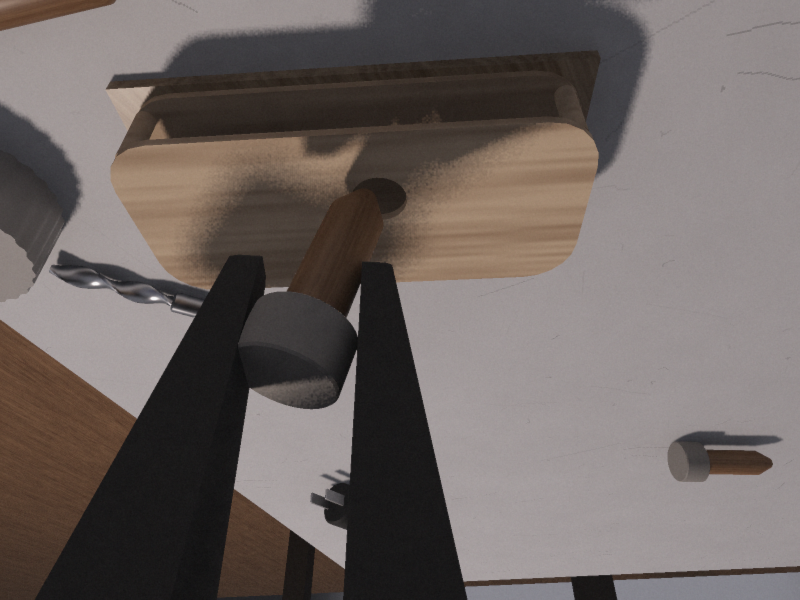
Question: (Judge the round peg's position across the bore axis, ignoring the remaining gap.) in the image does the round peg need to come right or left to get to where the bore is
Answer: right
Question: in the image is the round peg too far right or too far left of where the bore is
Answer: too far left
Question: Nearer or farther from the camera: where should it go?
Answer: farther
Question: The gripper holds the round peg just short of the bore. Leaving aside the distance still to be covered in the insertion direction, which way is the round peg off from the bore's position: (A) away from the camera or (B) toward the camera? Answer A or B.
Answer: B
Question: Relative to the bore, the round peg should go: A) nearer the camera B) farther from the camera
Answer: B
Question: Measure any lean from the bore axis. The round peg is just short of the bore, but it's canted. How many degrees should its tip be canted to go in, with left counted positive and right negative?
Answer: +15°
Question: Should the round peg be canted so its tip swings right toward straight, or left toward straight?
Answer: Left
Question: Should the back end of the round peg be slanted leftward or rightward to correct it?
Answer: It should be slanted rightward.
